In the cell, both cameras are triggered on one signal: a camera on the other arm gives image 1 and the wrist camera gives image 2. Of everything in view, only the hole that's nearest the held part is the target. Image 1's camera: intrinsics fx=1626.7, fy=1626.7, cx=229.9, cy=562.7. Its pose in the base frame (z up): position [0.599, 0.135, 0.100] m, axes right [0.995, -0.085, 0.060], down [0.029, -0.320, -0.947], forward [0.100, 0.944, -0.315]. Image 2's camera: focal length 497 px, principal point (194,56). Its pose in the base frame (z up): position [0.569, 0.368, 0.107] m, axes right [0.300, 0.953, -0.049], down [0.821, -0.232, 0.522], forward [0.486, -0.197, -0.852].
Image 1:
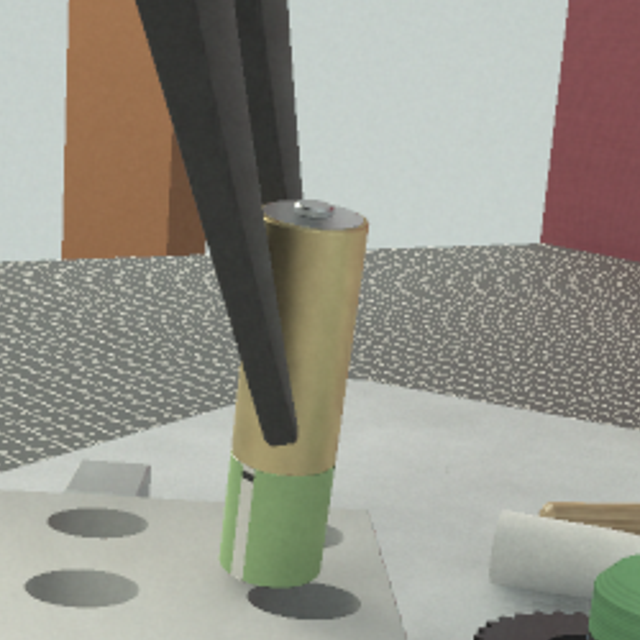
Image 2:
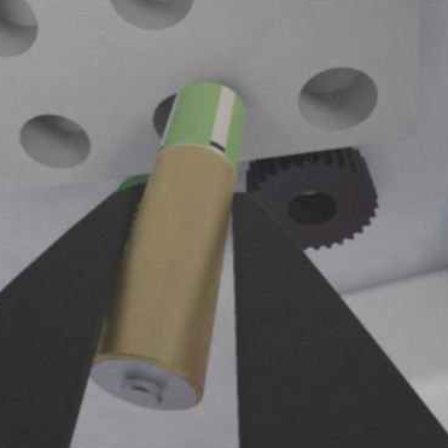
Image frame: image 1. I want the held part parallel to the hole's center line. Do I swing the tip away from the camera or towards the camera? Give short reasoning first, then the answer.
If it were straight, the held part would be seen about 72° from end-on
It's seen about 63° from end-on
Its back end leans 72 - 63 = 9° towards the camera, so its tip points away from the camera
Answer: towards

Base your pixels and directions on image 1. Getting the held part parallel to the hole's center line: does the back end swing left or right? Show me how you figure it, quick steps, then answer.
Tip at (269,565)
50 mm back along its center line: (313,214)
If it were straight, that would be at (295,202)
The difference has a component of 19.3 px right
At about 7.8 px/mm, that's 19.3 / 7.8 = 2.5 mm
Its back end leans asin(2.5 / 50) = 3° that way, so its tip points left
Answer: left

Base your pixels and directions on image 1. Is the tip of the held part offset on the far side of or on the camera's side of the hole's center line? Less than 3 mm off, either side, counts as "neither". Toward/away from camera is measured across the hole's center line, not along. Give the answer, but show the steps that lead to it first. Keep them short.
Image 1: tip at (269,565), hole at (303,599)
Image 2: tip at (209,109), hole at (189,122)
Let g be the gap along the axis, d the offset away from image 1's camera, and s the offset to the right in image 1
s ≈ -5.1 mm
In image 1 it looks 4.4 mm out along the axis: 0.94 g + 0.33 d = 4.4
In image 2 it looks 3.7 mm across the axis (right is positive): 0.97 d + 0.24 s = 3.7
Solving: g = 2.9 mm, d = 5.1 mm
Answer: far side
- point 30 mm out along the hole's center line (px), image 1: (320,385)
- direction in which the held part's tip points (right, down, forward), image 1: [-0.10, 0.89, 0.45]
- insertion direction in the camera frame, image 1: [-0.06, 0.95, 0.32]
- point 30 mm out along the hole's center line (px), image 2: (179,242)
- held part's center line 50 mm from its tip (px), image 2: (143,386)
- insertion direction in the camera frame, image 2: [0.05, -0.52, 0.85]
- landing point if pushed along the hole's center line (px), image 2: (210,100)
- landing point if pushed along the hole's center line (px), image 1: (268,585)

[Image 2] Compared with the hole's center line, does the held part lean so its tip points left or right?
right

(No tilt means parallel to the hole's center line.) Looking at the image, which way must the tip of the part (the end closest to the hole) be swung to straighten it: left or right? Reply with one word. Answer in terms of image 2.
left
